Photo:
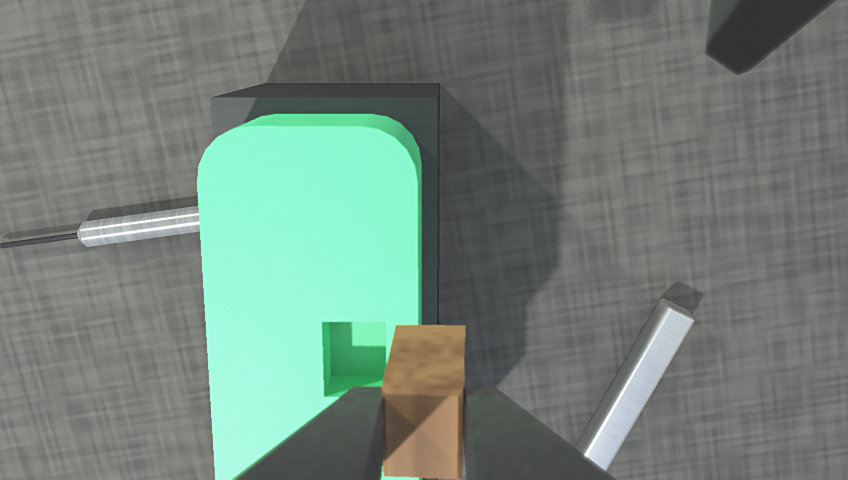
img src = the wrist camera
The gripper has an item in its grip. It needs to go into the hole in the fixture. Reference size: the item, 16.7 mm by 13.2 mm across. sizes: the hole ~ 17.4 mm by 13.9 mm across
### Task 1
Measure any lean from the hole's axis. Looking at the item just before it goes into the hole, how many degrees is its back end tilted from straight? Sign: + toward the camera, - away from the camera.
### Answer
-5.4°

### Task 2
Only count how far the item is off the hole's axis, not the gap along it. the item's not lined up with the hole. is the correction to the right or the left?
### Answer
to the left

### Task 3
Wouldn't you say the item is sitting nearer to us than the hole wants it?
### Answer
Yes

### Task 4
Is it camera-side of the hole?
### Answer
Yes.
